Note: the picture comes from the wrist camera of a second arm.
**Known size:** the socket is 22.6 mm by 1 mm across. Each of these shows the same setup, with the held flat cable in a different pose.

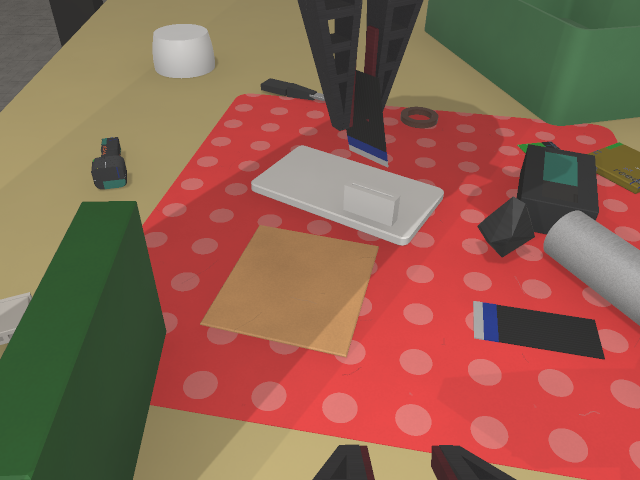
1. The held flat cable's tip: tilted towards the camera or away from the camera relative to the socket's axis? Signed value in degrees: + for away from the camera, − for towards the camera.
+19

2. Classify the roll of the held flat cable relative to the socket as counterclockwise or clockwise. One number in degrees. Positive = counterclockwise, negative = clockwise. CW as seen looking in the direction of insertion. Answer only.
-9

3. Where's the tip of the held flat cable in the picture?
(368, 158)

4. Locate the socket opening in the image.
(372, 190)

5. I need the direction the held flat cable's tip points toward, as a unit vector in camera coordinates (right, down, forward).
[0.17, 0.55, 0.81]

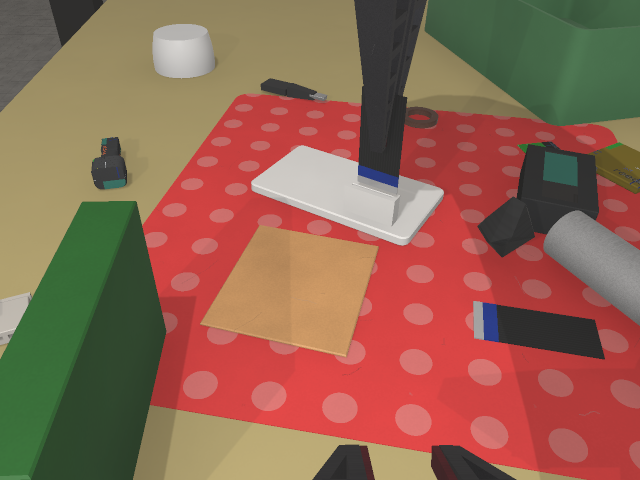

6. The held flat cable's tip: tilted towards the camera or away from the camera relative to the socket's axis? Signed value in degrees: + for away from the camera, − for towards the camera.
+3

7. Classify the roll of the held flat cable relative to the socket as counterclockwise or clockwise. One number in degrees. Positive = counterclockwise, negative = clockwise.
-1

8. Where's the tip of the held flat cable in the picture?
(377, 187)

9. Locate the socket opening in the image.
(372, 190)

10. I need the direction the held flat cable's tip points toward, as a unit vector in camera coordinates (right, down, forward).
[0.01, 0.76, 0.65]

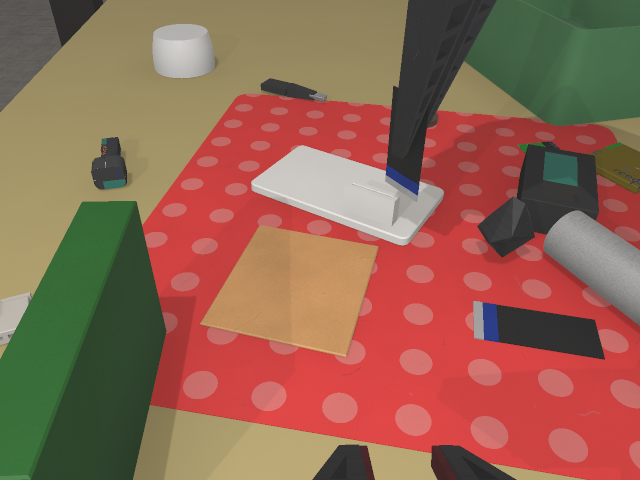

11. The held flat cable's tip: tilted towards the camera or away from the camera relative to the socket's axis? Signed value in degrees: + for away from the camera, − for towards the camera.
+3

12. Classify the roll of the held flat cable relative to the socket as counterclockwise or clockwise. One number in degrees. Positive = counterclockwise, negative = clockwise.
-22

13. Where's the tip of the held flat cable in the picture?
(400, 191)

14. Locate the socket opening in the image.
(372, 190)

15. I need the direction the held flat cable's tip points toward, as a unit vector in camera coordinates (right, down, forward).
[0.01, 0.75, 0.66]

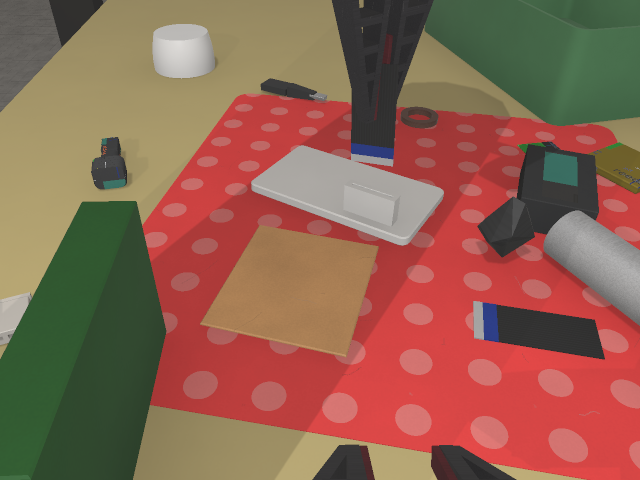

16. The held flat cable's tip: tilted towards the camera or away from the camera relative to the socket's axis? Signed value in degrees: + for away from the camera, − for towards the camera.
-1

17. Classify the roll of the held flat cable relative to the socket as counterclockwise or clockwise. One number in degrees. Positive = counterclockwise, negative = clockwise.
+12

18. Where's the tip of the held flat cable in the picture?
(371, 163)

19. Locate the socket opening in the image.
(372, 190)

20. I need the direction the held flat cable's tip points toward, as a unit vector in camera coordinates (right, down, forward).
[0.03, 0.80, 0.59]

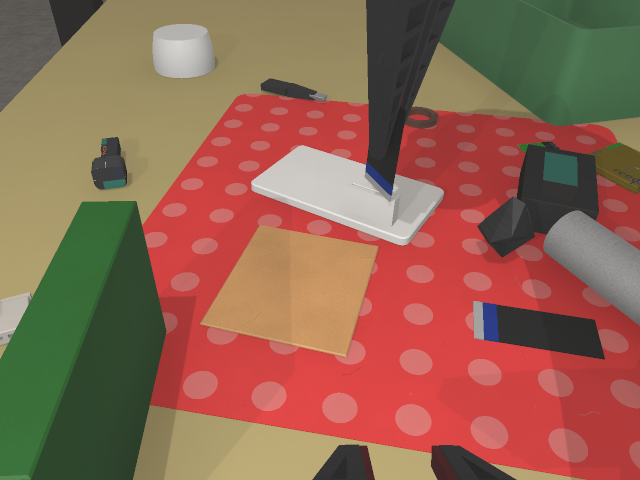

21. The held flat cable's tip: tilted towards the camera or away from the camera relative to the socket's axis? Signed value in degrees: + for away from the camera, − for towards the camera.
+7

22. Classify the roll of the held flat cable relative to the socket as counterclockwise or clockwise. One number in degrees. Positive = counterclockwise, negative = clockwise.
-28

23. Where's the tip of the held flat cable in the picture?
(377, 189)

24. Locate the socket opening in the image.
(372, 190)

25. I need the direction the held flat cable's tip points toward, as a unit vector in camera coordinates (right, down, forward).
[-0.04, 0.70, 0.72]

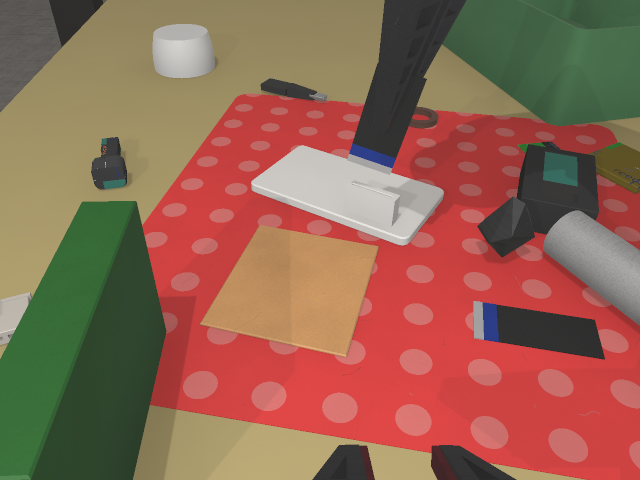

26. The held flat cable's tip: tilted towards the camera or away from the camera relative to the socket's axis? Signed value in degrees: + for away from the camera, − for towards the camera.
+4

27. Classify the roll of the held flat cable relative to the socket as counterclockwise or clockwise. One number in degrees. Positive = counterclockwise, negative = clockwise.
+17

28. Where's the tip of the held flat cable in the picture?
(368, 167)

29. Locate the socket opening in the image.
(372, 190)

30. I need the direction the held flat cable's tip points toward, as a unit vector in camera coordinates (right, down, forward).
[-0.22, 0.71, 0.67]

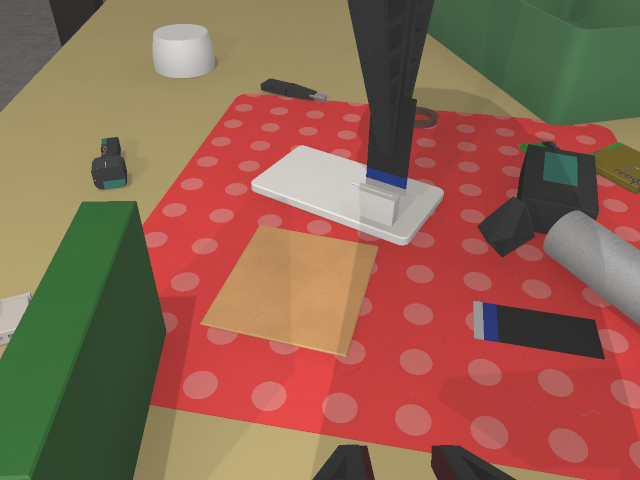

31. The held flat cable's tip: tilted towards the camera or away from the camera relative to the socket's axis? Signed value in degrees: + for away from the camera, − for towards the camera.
+1

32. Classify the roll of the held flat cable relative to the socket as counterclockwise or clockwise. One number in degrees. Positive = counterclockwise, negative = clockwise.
0

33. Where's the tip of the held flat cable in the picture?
(385, 189)

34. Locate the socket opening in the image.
(372, 190)

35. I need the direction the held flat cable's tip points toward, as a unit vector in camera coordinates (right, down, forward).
[0.00, 0.77, 0.64]

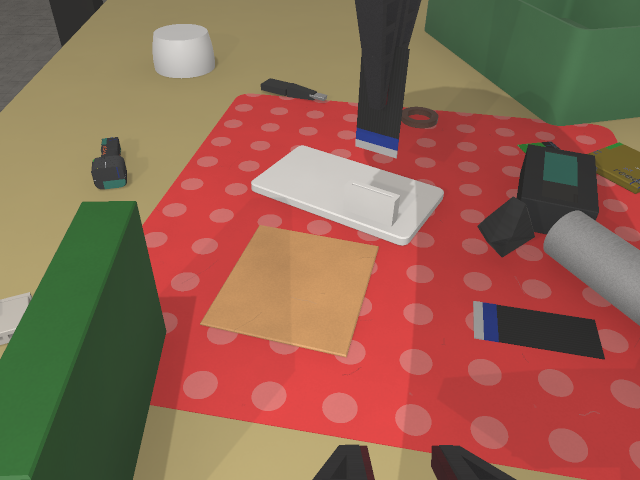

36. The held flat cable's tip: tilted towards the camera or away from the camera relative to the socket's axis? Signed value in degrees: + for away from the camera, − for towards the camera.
0

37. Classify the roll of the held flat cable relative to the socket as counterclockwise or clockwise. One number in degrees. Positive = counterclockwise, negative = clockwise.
0

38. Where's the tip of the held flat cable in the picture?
(375, 151)

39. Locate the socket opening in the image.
(372, 190)

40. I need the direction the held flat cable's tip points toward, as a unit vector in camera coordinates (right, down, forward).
[-0.02, 0.79, 0.62]
